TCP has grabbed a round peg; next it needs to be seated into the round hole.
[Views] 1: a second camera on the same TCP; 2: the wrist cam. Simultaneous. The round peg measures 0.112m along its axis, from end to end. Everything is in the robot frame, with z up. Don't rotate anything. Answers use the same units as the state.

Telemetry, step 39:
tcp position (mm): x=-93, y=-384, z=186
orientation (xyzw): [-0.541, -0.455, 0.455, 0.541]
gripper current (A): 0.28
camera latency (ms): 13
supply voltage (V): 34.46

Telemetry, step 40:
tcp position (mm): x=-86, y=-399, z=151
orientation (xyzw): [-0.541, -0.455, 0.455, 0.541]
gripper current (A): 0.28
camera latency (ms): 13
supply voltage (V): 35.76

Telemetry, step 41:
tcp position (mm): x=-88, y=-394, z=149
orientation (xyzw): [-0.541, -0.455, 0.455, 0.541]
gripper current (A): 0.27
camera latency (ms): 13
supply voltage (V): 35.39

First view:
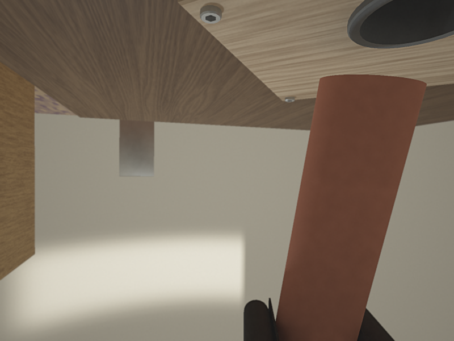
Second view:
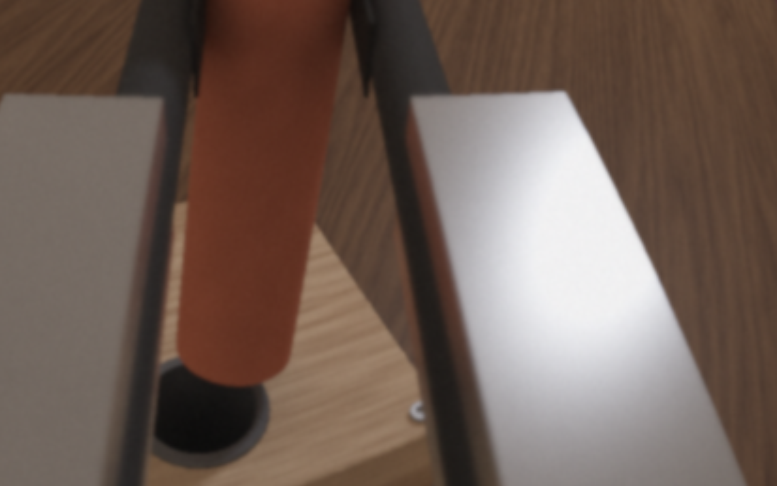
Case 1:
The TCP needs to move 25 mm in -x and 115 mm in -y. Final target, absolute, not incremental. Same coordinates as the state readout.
x=-113, y=-509, z=149
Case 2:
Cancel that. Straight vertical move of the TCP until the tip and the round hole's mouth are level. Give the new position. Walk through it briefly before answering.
Now at x=-88, y=-394, z=149
Move by x=0, y=0, z=-12
x: -88 + 0 = -88
y: -394 + 0 = -394
z: 149 - 12 = 137
Answer: x=-88, y=-394, z=137
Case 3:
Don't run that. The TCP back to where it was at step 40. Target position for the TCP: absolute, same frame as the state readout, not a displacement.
x=-86, y=-399, z=151
